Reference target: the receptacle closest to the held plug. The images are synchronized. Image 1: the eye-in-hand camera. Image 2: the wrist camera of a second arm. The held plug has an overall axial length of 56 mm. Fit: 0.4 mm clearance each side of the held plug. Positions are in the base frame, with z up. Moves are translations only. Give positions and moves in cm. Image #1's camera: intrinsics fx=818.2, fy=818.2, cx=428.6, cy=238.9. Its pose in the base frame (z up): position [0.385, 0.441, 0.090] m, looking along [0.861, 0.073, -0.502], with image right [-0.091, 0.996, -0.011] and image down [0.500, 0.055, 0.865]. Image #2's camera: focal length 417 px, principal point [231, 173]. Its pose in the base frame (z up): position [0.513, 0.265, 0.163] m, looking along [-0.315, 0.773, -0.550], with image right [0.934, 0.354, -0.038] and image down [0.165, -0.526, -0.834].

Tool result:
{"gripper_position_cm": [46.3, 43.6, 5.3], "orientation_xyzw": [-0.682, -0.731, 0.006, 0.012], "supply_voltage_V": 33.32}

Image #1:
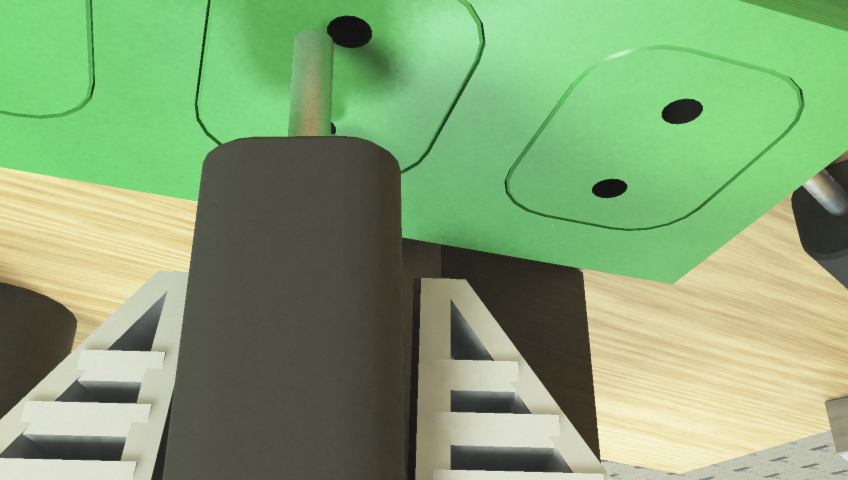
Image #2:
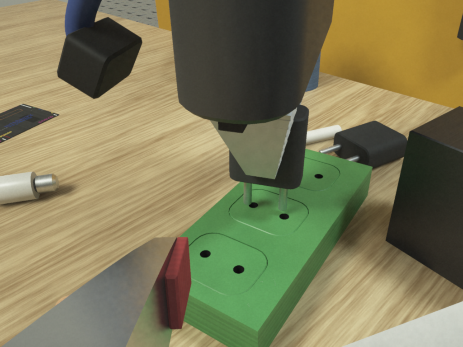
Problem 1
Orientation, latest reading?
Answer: [-0.682, -0.731, 0.006, 0.012]

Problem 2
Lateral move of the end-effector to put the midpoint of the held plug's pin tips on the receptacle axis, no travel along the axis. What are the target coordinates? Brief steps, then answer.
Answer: Now at [46.3, 43.6, 5.3]
Move by [0.2, 0.1, 0.0]
x: 46.3 + 0.2 = 46.5
y: 43.6 + 0.1 = 43.7
z: 5.3 + 0.0 = 5.3
Answer: [46.5, 43.7, 5.3]
